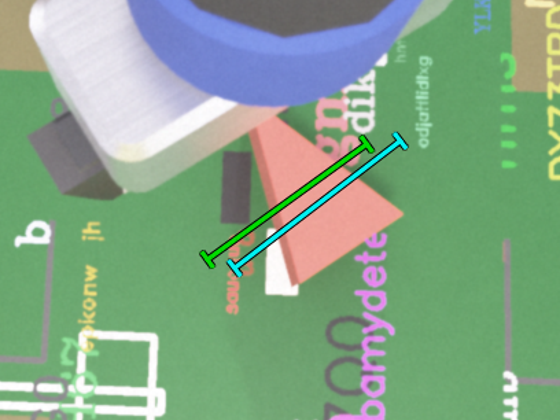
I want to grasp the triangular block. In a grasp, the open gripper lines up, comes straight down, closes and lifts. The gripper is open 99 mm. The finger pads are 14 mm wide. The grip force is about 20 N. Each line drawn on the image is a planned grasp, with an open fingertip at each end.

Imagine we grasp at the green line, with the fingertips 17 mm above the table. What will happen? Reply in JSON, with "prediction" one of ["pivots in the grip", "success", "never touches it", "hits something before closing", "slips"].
{"prediction": "success"}
